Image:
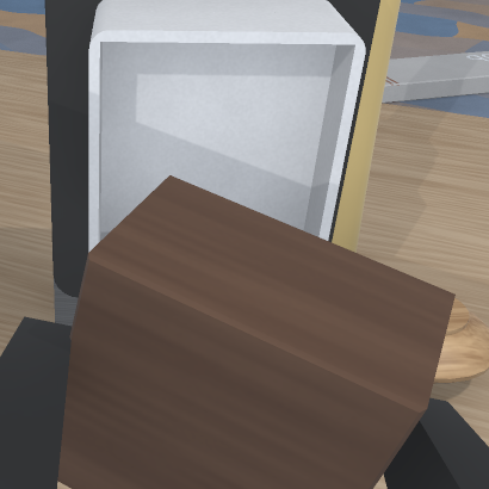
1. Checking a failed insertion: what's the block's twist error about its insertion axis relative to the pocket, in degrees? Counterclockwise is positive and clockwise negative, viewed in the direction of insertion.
-12°
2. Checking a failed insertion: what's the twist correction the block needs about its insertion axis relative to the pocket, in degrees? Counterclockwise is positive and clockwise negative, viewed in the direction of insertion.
12°
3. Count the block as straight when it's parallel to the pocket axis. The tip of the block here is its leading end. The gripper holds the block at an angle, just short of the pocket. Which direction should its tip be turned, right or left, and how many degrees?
Left, 23 degrees
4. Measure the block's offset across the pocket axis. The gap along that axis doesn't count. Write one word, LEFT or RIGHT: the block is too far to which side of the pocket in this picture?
RIGHT
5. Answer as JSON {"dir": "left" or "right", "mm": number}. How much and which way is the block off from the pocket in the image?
{"dir": "right", "mm": 0.9}
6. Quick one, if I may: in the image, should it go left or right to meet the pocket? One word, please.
left
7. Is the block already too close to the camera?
No
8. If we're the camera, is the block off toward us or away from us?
away from us
